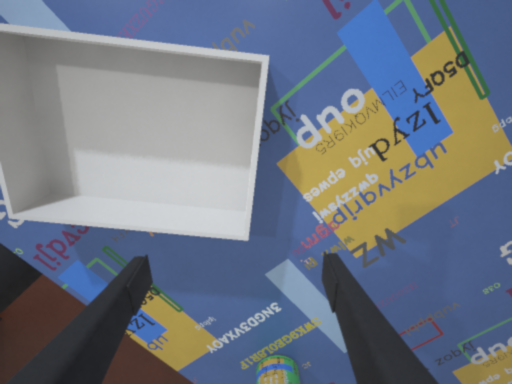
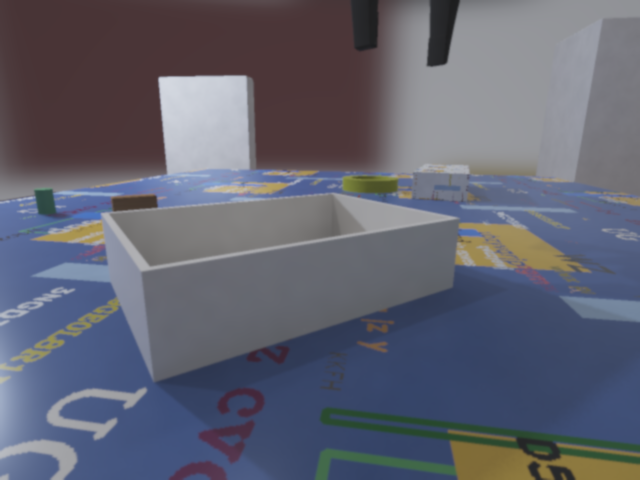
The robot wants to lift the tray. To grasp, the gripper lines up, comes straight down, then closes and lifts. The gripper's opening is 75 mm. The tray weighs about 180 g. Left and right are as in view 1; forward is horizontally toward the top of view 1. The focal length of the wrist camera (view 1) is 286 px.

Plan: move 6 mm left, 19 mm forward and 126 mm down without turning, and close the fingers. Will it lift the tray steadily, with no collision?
Yes.
